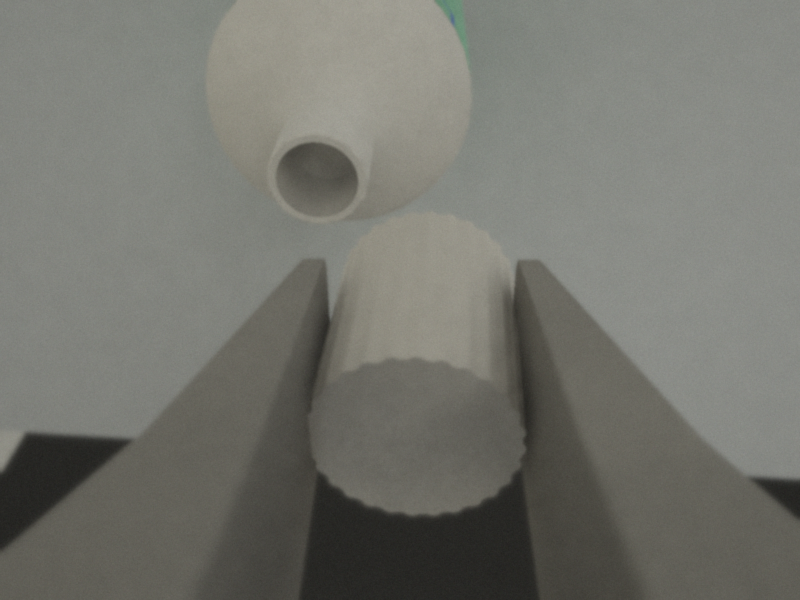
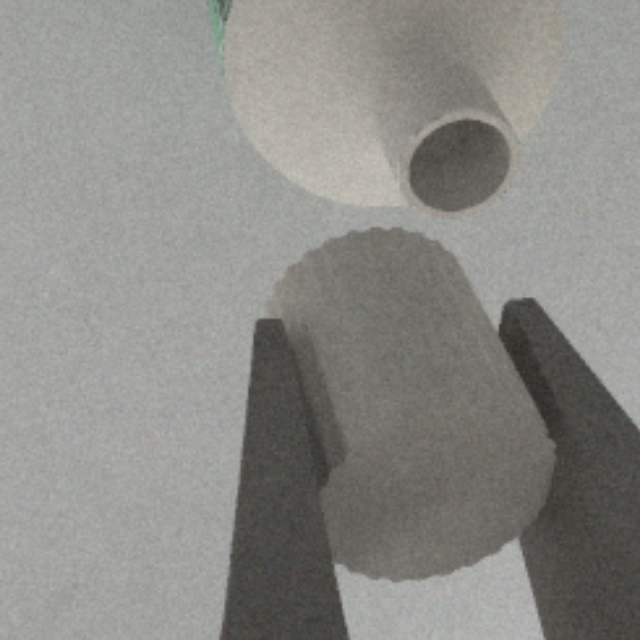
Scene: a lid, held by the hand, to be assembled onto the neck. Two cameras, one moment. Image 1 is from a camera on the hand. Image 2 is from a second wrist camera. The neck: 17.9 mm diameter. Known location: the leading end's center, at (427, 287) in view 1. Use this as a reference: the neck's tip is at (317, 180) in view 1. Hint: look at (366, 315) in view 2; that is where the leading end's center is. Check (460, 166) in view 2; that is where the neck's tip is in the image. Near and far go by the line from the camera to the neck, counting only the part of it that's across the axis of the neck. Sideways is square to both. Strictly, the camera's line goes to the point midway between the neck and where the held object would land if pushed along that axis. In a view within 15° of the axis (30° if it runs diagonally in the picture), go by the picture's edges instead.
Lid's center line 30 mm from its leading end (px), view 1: (414, 440)
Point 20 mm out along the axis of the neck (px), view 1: (301, 238)
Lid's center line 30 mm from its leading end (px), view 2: (437, 495)
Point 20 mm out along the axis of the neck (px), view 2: (501, 244)
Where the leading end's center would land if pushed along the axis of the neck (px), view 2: (319, 174)
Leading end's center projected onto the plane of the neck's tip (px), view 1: (428, 183)
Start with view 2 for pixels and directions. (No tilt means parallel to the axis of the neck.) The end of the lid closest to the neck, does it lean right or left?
It leans left.
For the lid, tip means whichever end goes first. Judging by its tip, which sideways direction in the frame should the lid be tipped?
Right
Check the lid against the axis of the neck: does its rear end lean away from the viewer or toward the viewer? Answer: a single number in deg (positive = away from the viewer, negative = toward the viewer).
1
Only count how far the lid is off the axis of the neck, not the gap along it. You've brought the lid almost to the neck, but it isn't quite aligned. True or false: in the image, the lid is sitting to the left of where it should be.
True
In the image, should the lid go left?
No
